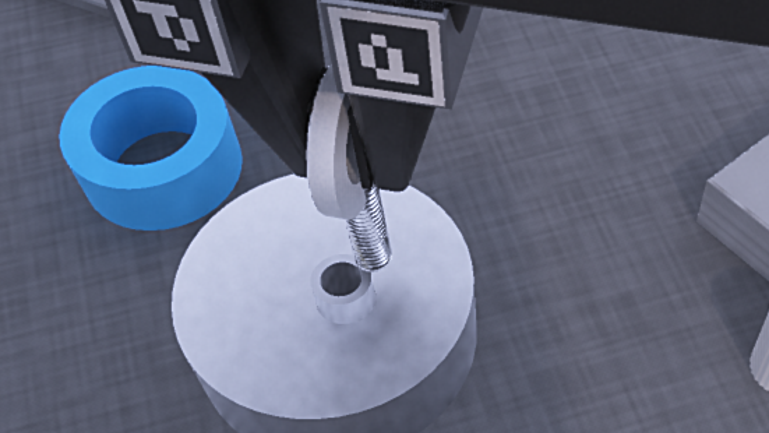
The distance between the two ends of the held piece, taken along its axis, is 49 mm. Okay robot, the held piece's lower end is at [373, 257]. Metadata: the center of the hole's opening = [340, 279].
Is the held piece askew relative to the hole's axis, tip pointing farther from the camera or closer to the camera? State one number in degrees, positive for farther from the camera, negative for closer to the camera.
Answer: 0
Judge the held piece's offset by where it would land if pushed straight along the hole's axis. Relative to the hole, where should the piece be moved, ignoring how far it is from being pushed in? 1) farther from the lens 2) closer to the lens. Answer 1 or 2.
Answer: 2
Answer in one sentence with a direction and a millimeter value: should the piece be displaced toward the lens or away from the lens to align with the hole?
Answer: It should be displaced 3.4 mm toward the lens.
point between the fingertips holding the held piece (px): [355, 167]
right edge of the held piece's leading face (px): [391, 253]
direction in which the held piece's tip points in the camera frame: [0.00, 0.49, 0.87]
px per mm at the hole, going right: 4.9
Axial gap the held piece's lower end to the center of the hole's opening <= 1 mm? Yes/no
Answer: yes
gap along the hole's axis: 0.2 mm
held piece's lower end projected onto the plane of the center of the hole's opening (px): [373, 258]
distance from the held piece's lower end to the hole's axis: 8.3 mm
